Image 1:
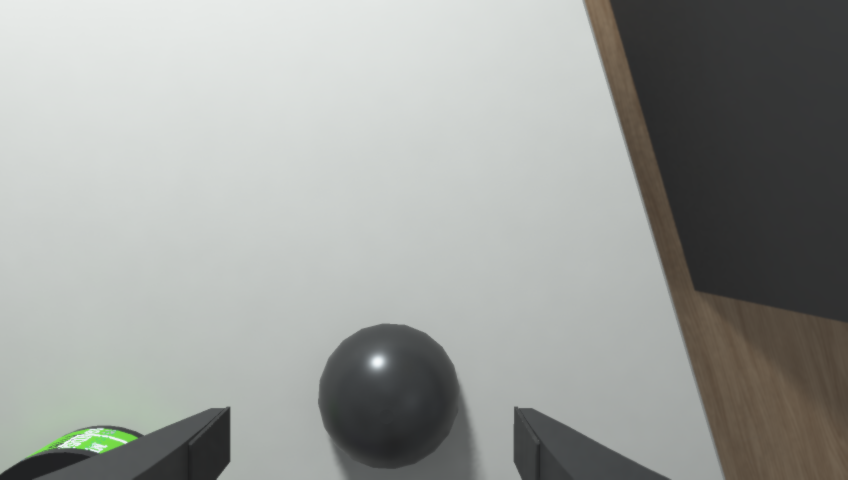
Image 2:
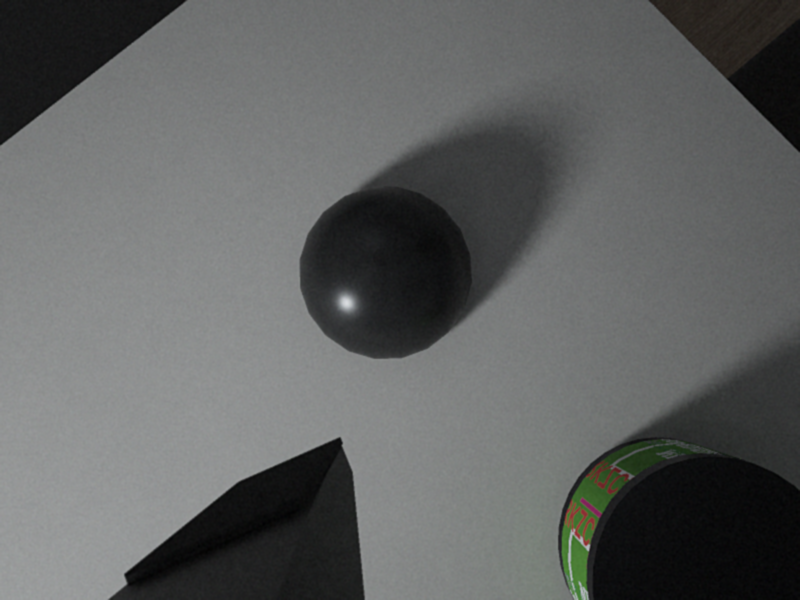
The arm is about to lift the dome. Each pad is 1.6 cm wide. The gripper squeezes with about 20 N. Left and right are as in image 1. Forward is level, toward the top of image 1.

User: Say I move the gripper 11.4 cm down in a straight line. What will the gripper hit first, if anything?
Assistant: Nothing
